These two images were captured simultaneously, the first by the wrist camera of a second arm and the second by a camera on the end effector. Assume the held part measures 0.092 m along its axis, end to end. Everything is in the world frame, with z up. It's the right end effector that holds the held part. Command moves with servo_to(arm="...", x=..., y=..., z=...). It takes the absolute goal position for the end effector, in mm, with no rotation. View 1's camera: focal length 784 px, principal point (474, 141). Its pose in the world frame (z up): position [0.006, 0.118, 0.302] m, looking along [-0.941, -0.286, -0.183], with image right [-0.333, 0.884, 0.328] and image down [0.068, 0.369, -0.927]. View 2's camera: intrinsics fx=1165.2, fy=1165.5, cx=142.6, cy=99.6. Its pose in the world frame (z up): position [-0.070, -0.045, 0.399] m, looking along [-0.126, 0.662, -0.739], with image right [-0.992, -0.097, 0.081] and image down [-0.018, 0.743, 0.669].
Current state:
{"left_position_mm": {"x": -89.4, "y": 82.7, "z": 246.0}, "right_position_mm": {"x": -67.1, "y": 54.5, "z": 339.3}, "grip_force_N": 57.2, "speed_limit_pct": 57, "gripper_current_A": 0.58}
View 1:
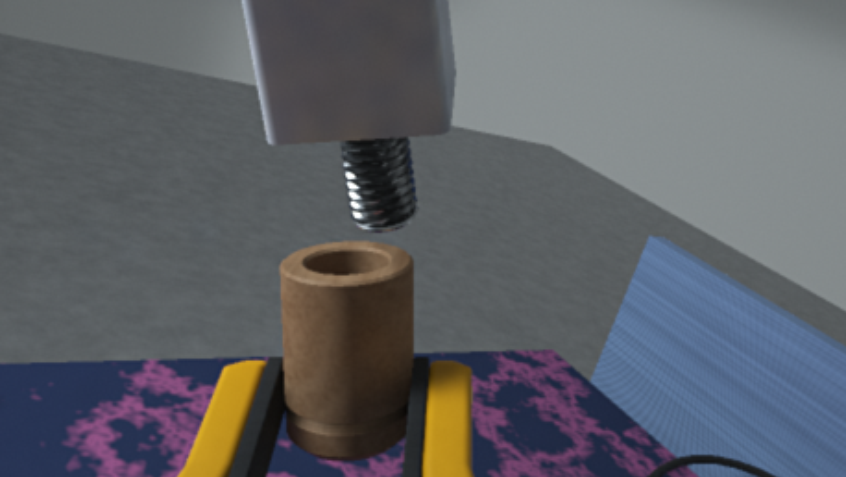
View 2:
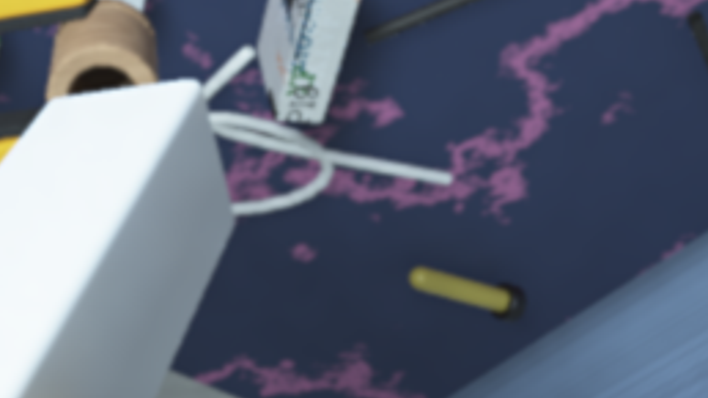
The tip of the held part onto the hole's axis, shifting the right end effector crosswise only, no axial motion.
servo_to(arm="right", x=-56.4, y=54.3, z=338.2)
